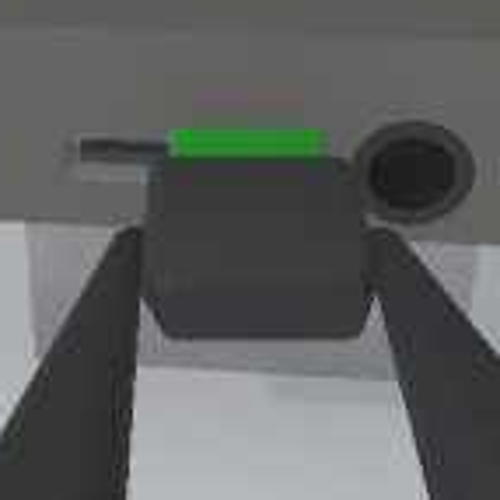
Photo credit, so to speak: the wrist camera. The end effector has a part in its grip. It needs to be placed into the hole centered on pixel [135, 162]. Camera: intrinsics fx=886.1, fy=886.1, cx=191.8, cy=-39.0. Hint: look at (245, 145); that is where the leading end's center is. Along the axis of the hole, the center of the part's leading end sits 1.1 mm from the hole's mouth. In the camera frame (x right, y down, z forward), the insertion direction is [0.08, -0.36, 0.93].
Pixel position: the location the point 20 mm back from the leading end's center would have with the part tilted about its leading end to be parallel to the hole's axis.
(243, 226)
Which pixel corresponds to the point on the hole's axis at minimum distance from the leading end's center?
(134, 165)
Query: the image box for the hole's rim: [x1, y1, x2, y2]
[60, 139, 211, 185]
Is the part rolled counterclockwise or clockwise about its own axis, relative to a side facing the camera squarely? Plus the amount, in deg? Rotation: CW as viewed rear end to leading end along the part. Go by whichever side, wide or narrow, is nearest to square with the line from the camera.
Clockwise, 6.2°
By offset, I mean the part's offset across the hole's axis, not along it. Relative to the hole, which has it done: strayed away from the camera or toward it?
toward
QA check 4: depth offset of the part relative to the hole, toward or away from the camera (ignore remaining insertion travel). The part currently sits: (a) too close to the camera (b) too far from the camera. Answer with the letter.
a
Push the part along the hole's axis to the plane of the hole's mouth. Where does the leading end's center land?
(246, 142)
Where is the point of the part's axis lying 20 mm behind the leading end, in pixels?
(254, 226)
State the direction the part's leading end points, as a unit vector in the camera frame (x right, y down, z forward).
[0.00, -0.37, 0.93]
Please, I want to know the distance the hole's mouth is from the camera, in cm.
14.9 cm
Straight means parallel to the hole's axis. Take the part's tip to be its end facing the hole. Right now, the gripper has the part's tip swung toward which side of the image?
Left
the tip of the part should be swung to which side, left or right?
right
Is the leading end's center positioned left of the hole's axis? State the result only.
No
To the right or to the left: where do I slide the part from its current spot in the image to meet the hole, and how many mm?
To the left, 17.2 mm
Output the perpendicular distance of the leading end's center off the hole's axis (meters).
0.0185 m
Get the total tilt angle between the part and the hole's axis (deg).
4.3°
